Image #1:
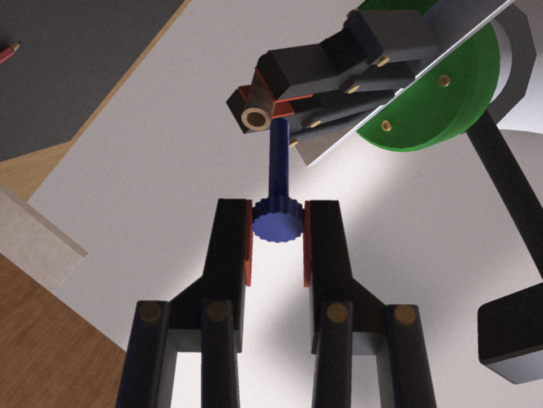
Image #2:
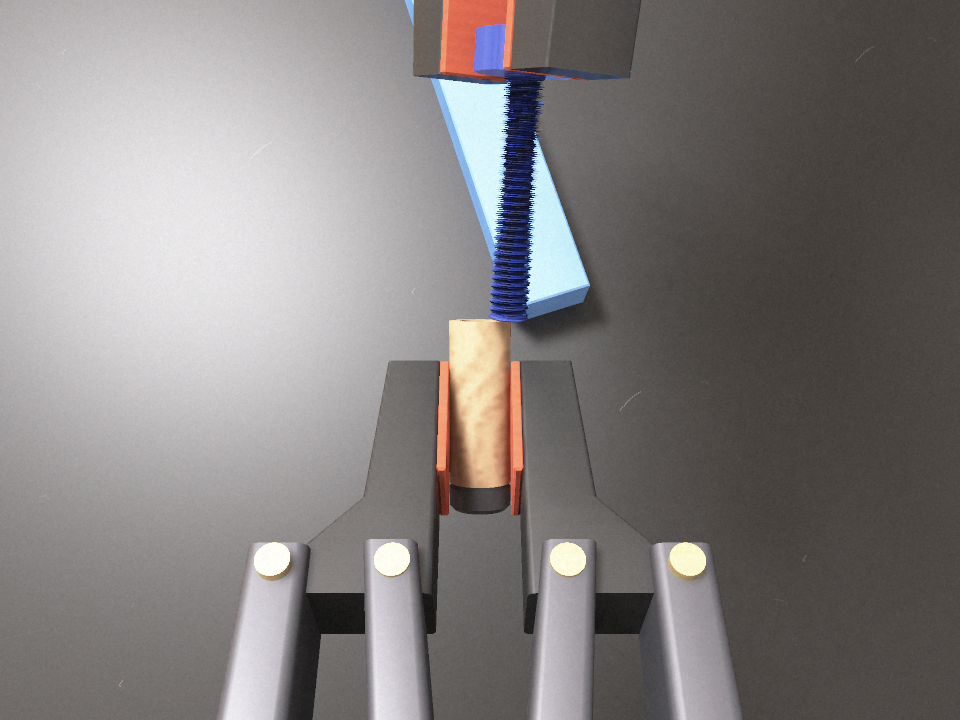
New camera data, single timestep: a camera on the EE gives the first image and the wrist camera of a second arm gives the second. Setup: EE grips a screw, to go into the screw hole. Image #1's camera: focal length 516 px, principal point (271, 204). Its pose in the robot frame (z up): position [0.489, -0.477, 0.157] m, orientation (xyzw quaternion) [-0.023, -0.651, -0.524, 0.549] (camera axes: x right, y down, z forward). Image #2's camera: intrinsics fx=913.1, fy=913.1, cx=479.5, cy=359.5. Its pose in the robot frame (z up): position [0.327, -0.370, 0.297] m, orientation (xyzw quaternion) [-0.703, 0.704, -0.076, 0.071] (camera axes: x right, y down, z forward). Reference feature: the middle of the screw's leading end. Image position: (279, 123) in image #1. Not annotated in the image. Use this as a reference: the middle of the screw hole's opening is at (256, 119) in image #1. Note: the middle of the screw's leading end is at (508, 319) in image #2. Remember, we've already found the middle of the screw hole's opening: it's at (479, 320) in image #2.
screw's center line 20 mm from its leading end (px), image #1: (278, 171)
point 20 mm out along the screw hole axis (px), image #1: (243, 165)
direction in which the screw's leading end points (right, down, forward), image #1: [0.02, -0.79, 0.61]
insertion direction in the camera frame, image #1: [0.16, -0.77, 0.62]
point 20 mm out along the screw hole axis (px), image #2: (479, 188)
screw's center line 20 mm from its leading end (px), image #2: (517, 180)
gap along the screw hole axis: 0.5 mm
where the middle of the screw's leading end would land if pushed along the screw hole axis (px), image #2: (508, 322)
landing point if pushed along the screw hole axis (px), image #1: (279, 122)
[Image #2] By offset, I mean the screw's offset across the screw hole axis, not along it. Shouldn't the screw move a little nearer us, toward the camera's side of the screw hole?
No
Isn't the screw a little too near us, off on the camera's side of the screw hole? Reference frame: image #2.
Yes
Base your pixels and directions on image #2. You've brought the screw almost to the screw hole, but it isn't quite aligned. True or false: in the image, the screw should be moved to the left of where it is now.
True
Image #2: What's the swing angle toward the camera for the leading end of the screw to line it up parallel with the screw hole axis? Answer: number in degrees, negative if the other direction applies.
7
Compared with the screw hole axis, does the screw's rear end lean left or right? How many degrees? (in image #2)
4° right
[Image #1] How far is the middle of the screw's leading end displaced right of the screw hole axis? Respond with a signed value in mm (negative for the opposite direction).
7.5
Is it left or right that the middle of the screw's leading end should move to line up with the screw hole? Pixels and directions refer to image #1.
left
